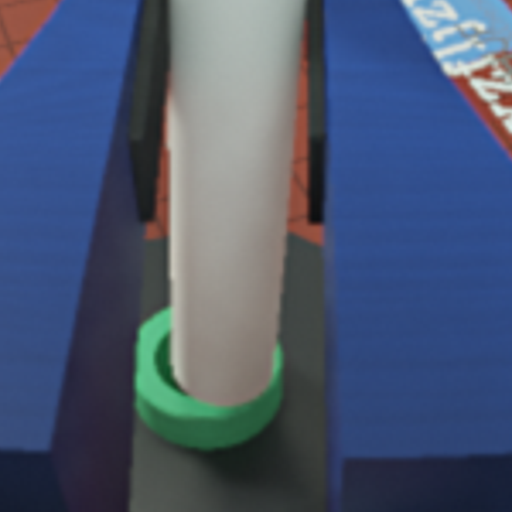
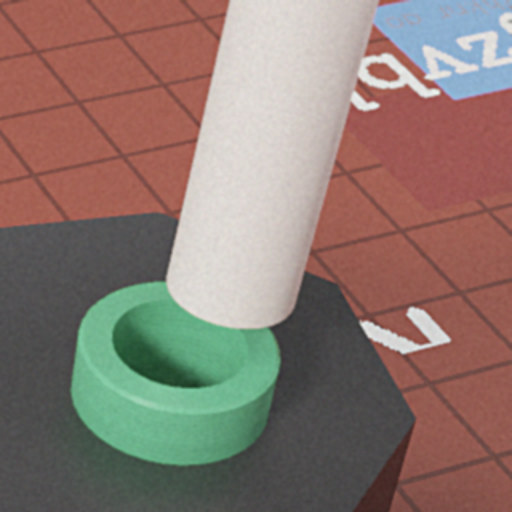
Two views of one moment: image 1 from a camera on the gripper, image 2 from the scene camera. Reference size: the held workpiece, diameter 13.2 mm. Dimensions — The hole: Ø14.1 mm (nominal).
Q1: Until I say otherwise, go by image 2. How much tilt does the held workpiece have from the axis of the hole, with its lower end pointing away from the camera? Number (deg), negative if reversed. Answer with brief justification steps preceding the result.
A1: If it were straight, the held workpiece would be seen about 52° from end-on
It's seen about 56° from end-on
Its upper end leans 56 - 52 = 4° away from the camera, so its lower end points toward the camera
So: -4
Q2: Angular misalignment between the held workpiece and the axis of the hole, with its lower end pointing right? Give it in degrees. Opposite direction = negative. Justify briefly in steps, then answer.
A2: Lower end at [230, 289]
20 mm back along its center line: [273, 122]
If it were straight, that would be at [263, 128]
The difference has a component of 8.6 px right
At about 10.53 px/mm, that's 8.6 / 10.53 = 0.8 mm
Its upper end leans asin(0.8 / 20) = 2° that way, so its lower end points left
So: -2
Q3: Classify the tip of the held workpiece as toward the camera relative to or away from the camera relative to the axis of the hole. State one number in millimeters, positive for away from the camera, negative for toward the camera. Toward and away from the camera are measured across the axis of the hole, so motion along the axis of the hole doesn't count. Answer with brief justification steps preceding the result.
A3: Image 2: lower end at [230, 289], hole at [179, 343]
Image 1: lower end at [223, 363], hole at [205, 357]
Let g be the gap along the axis, d the offset away from image 2's camera, and s the offset to the right in image 2
s ≈ 4.1 mm
In image 2 it looks 6.4 mm out along the axis: 0.77 g + 0.64 d - 0.01 s = 6.4
In image 1 it looks 2.3 mm across the axis (right is positive): 0.94 d - 0.33 s = 2.3
Solving: g = 5.1 mm, d = 3.9 mm
So: 3.9
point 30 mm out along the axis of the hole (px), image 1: [193, 209]
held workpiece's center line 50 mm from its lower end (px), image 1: [233, 99]
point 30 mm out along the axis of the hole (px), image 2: [224, 101]
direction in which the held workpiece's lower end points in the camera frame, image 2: [-0.09, 0.78, 0.62]
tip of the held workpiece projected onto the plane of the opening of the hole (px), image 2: [223, 327]
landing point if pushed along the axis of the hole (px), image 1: [225, 385]
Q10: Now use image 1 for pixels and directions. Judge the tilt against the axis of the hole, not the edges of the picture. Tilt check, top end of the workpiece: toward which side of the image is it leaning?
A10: Right
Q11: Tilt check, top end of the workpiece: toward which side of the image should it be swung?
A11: Left
